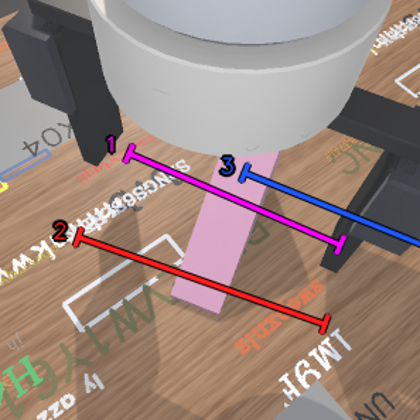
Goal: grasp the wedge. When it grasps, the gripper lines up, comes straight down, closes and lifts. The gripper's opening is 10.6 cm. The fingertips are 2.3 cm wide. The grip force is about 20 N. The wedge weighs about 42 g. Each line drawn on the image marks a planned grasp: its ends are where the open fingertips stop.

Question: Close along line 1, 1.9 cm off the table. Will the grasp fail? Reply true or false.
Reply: false
